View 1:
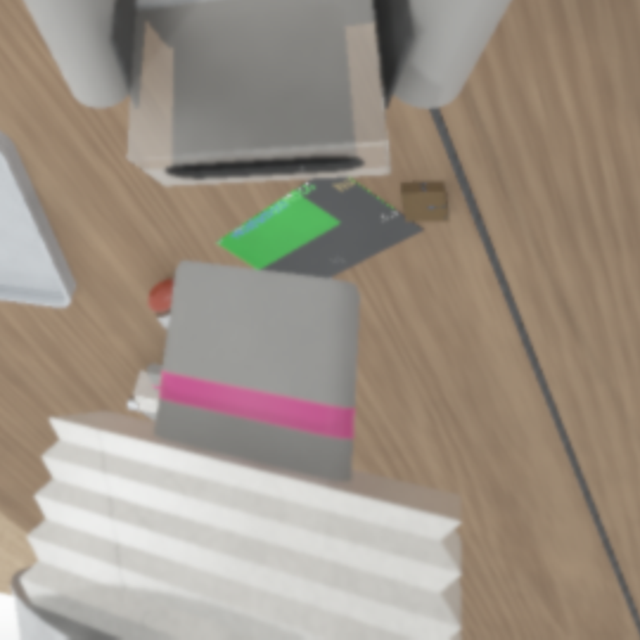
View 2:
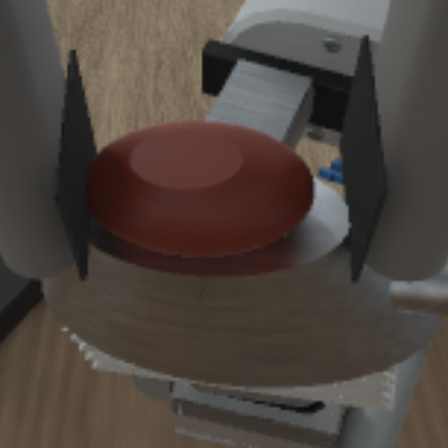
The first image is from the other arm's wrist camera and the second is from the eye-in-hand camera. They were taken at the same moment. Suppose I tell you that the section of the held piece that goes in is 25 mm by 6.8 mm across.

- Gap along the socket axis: 13.2 mm
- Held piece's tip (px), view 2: [252, 383]
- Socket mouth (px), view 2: [259, 381]

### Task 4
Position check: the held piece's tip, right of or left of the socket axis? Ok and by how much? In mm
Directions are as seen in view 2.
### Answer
Left, 1.1 mm
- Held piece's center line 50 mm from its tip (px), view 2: [217, 266]
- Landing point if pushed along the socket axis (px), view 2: [250, 403]

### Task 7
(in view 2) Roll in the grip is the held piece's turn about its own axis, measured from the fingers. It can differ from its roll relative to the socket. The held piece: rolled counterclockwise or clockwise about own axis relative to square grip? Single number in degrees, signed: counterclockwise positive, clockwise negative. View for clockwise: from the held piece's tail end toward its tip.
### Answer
-9
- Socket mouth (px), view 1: [260, 168]

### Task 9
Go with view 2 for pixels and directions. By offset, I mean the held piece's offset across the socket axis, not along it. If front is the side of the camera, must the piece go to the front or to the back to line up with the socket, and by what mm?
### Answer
To the back, 4.7 mm.
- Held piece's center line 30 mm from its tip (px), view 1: [240, 527]

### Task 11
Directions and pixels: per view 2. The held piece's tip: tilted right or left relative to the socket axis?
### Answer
Right

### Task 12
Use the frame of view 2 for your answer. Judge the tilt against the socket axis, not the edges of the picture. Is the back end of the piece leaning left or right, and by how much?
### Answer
Left, 7°
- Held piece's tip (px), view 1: [264, 272]
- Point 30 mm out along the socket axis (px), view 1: [268, 413]
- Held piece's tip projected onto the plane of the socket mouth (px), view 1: [261, 176]

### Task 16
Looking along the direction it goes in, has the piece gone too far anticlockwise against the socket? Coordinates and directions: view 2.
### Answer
Yes
